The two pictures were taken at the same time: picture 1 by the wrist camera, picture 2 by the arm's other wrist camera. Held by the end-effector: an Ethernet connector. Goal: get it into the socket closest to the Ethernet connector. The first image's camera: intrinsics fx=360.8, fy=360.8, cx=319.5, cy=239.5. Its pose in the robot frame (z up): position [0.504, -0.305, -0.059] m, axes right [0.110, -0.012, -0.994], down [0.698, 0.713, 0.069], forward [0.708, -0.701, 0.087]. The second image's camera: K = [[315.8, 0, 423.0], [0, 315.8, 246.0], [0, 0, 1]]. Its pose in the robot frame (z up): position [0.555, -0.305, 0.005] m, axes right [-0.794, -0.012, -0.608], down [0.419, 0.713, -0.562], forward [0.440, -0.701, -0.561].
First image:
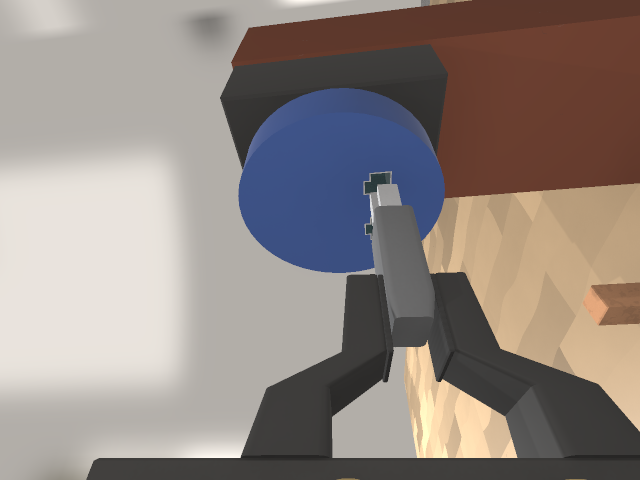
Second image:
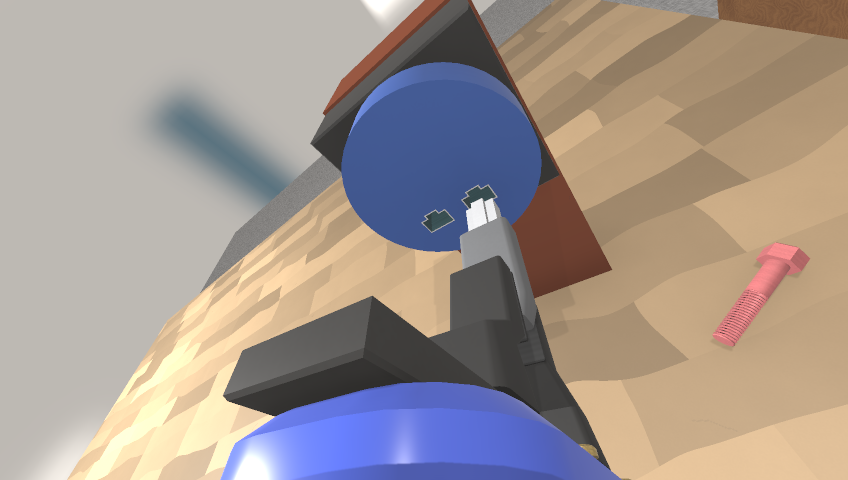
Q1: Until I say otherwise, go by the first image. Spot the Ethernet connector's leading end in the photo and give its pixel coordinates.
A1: [385, 197]

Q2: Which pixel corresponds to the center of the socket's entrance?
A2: [380, 186]

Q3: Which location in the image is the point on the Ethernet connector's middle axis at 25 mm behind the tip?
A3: [395, 249]

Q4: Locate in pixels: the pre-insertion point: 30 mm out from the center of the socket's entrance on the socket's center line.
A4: [390, 246]

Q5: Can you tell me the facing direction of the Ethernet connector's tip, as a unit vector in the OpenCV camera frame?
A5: [0.01, -0.71, 0.70]

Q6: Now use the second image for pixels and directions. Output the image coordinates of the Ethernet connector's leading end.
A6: [482, 209]

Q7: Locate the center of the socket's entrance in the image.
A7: [479, 198]

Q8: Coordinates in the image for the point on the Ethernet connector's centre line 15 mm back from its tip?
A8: [487, 235]

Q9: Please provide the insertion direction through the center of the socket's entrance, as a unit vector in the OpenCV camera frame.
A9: [0.01, -0.71, 0.70]

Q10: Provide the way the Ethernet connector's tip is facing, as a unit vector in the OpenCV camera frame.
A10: [0.01, -0.71, 0.70]

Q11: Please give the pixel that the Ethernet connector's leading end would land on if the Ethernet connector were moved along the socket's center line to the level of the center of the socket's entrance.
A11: [480, 200]

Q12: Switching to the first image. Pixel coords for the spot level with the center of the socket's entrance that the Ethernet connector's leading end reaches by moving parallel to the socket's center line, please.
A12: [383, 186]

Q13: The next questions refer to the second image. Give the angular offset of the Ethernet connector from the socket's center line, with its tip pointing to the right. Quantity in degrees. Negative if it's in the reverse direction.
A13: 0
